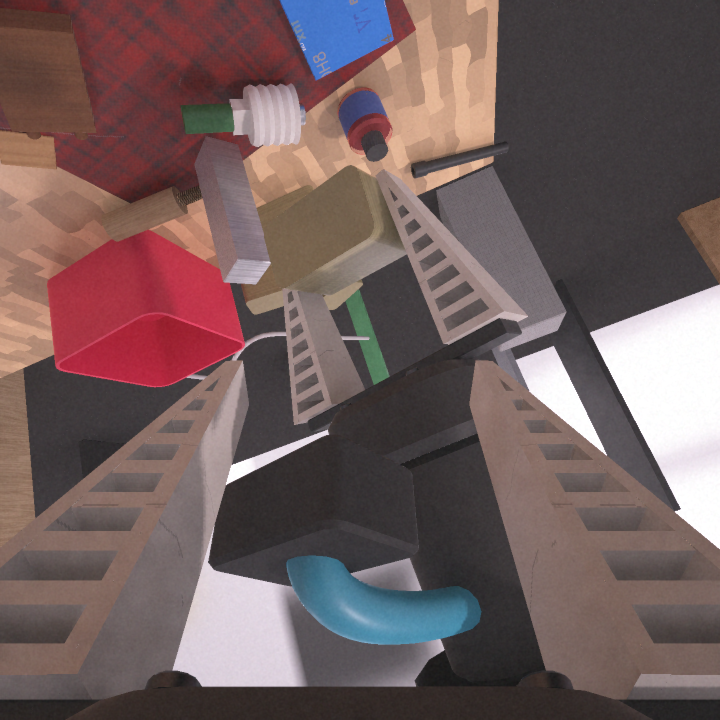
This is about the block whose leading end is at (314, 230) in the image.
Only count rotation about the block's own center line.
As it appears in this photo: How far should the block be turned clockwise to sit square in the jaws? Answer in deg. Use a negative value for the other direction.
-7
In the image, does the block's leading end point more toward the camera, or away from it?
toward
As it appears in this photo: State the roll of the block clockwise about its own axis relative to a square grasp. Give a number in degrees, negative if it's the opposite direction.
7
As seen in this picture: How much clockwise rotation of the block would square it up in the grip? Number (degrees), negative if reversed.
-7
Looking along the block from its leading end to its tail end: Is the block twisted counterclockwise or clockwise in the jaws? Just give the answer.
clockwise
